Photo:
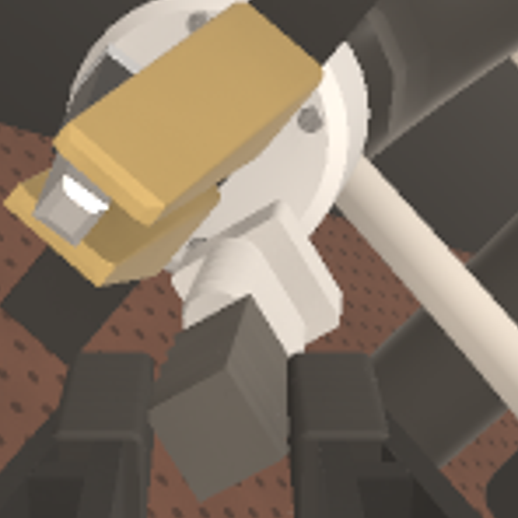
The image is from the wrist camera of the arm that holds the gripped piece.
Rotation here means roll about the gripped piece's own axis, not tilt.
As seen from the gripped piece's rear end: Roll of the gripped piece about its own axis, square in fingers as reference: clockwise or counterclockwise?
Counterclockwise
